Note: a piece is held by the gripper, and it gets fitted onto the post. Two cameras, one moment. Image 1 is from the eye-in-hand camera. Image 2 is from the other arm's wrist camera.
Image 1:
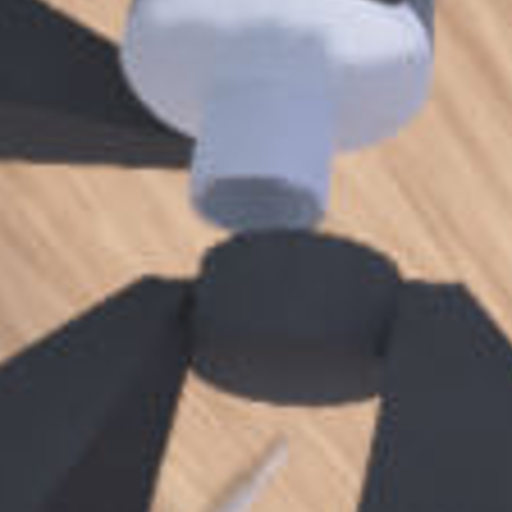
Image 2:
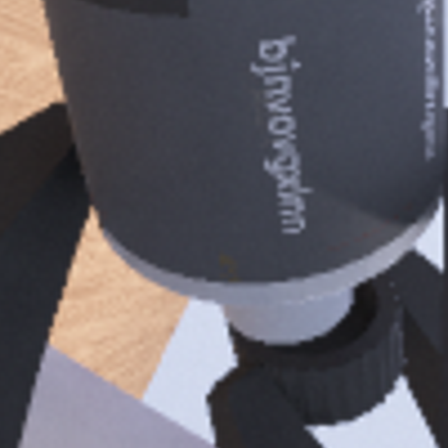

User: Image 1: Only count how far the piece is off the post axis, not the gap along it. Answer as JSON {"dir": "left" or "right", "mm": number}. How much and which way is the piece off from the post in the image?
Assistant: {"dir": "right", "mm": 6}

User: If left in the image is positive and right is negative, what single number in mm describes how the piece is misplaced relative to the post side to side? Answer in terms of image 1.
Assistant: -6 mm
